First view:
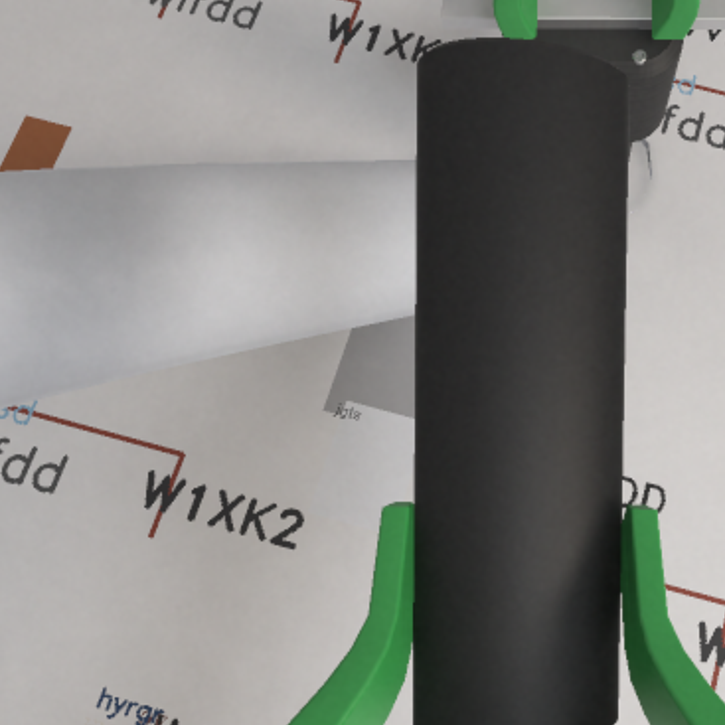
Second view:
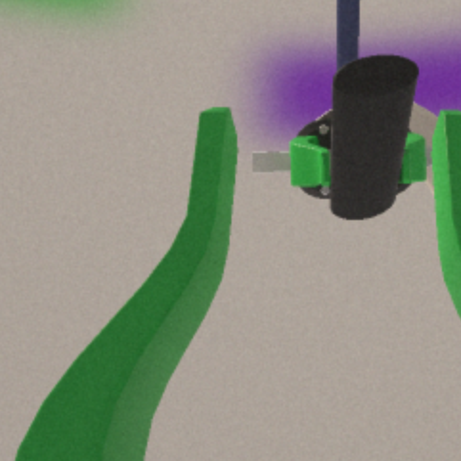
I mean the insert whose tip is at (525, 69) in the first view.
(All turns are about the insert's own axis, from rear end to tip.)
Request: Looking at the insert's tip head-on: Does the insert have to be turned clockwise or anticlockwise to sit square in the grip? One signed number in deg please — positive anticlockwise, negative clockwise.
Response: -12

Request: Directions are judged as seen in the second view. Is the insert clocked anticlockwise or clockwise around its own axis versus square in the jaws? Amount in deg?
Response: 12° anticlockwise

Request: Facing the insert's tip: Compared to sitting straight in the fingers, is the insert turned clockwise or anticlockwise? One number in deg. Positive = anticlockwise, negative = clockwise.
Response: +12

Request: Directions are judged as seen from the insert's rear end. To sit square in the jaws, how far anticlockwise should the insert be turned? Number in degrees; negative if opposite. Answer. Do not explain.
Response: +12
